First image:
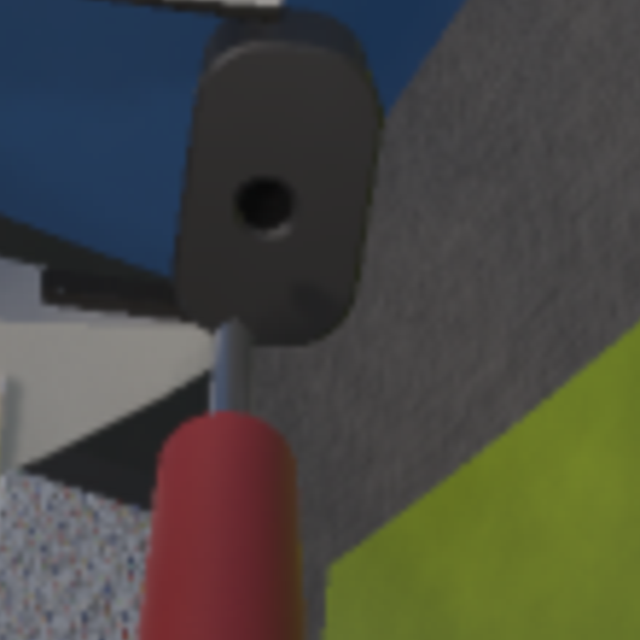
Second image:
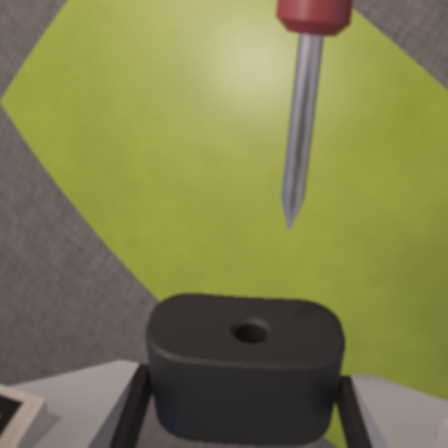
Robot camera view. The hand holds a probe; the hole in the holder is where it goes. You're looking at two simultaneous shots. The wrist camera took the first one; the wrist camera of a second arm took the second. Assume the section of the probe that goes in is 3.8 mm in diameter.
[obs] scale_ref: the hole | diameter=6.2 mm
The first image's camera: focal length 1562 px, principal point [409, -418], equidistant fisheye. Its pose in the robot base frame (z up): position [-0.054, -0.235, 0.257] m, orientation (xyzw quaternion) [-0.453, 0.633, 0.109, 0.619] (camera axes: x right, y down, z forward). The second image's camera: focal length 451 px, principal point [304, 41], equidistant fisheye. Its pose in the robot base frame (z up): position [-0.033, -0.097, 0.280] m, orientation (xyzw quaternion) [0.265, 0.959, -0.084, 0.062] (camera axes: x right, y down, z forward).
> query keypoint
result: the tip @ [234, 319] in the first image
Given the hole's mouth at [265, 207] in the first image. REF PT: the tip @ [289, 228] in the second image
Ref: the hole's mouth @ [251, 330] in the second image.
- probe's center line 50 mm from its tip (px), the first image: [223, 580]
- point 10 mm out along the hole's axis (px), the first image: [266, 234]
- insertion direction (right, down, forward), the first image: [-0.09, 0.10, 0.99]
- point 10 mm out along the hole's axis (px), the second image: [253, 288]
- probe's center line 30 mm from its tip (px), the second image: [310, 40]
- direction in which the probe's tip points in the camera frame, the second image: [-0.11, 0.99, 0.05]
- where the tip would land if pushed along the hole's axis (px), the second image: [279, 340]
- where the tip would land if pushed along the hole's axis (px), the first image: [237, 246]
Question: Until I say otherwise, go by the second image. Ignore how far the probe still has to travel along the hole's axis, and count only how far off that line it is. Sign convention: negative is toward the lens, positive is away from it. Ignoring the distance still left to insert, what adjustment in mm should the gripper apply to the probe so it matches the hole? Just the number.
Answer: 2
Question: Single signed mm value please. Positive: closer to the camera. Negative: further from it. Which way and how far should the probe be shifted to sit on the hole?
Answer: -2
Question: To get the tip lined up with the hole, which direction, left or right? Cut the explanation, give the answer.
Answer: left
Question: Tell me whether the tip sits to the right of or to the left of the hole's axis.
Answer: right
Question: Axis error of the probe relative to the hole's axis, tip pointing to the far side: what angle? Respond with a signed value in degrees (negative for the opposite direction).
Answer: 0
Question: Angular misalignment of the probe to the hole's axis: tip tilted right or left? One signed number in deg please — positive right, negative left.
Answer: -2
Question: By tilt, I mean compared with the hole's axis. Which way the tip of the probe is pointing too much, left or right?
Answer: It points too much to the left.
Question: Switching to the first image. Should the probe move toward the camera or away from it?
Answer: toward
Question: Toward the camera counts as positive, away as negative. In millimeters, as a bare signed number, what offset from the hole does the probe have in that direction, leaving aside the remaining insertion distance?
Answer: -5
